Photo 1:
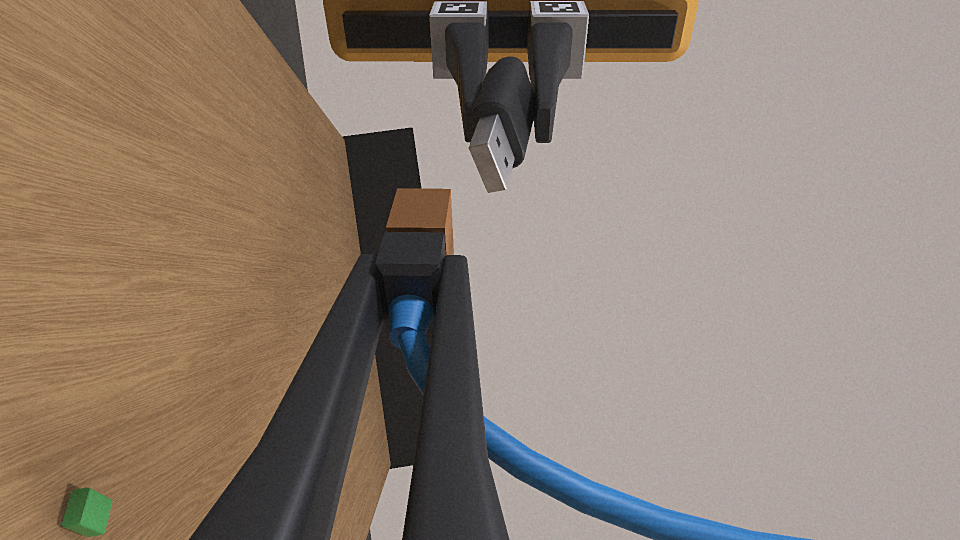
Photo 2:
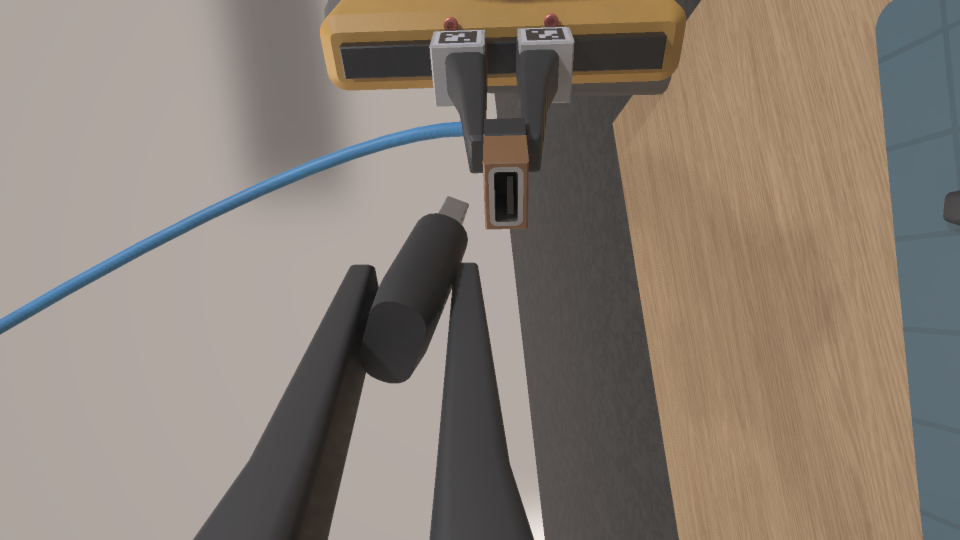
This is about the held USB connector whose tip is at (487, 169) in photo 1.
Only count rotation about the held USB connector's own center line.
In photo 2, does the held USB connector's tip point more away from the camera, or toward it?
away

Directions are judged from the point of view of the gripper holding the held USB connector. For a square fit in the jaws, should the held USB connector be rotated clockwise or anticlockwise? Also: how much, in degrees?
20° anticlockwise

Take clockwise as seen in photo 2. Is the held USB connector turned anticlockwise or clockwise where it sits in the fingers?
clockwise
